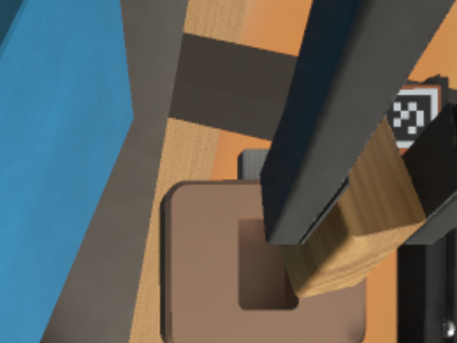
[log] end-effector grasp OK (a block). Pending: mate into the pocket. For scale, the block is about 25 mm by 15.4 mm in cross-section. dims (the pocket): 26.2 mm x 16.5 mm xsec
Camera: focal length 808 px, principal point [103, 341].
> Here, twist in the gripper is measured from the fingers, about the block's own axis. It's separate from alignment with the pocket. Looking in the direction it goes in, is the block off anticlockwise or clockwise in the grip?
anticlockwise
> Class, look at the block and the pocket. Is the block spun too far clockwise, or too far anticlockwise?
anticlockwise
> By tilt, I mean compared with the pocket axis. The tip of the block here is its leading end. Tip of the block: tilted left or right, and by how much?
Left by 2°
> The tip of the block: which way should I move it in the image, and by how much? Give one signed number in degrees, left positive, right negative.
-2°
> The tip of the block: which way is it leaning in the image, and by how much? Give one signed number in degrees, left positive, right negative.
2°
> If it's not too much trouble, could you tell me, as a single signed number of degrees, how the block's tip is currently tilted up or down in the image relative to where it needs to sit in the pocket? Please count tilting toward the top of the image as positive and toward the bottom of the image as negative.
-19°
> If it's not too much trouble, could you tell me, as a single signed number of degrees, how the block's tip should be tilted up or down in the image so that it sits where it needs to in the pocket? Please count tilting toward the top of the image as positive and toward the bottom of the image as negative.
+19°
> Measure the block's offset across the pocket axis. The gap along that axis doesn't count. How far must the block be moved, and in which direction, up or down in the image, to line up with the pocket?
3 mm down
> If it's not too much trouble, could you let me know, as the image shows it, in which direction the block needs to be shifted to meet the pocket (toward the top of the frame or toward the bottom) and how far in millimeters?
Toward the bottom of the frame, 3 mm
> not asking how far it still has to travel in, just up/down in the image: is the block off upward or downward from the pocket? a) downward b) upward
b
